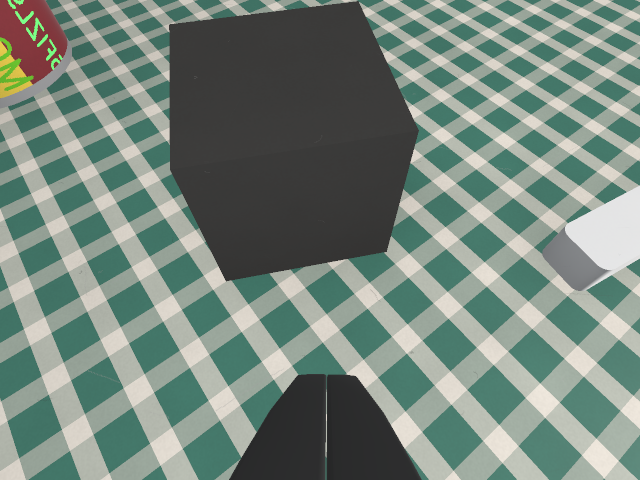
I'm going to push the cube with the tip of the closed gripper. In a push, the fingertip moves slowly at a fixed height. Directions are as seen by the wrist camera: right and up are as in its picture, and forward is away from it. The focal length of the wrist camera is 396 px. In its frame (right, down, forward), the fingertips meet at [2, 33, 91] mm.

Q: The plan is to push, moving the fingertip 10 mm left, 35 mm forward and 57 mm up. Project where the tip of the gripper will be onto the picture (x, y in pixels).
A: [292, 163]

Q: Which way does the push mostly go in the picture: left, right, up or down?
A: up

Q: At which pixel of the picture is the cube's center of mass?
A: [288, 149]

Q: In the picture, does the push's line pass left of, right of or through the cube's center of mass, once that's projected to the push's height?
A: Through it

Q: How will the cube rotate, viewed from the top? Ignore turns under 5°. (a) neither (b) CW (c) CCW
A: a
